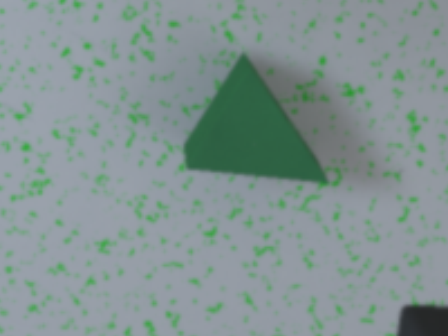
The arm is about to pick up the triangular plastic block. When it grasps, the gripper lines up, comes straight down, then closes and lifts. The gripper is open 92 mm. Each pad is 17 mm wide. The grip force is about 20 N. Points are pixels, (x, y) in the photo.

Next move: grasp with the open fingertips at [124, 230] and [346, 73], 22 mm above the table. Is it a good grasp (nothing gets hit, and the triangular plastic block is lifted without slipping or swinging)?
Yes.
